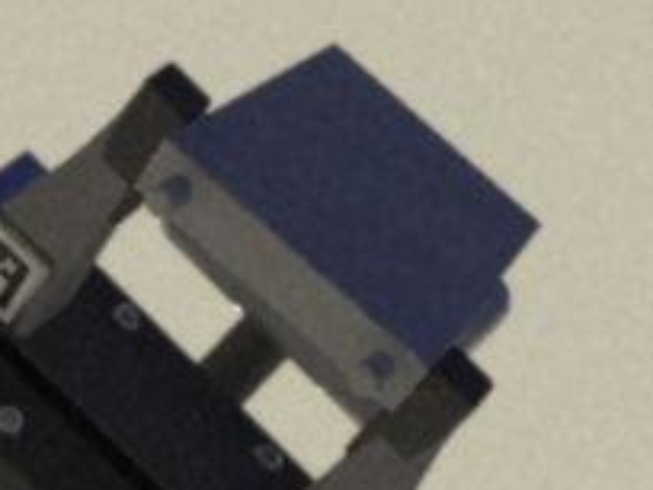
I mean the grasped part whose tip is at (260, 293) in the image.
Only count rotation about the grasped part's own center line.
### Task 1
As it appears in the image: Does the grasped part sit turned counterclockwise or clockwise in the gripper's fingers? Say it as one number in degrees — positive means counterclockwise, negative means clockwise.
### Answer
4
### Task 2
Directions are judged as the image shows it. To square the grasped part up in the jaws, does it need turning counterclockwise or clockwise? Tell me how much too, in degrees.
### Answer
4° clockwise
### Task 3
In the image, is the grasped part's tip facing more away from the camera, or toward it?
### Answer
toward
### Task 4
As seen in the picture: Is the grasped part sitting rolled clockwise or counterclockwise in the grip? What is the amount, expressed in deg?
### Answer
4° counterclockwise
